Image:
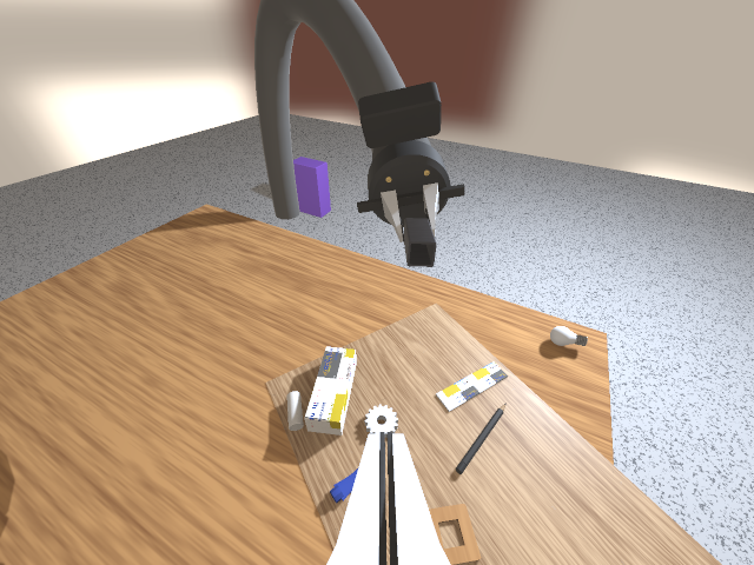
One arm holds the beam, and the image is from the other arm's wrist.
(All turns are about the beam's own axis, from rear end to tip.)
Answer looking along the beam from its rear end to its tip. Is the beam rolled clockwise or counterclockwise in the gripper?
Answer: Counterclockwise

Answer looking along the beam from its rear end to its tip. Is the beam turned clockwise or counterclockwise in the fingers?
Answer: Counterclockwise

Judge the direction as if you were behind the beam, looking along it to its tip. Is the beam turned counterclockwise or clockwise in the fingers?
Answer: Counterclockwise

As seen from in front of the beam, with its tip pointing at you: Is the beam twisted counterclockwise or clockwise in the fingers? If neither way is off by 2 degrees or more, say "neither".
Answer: Clockwise
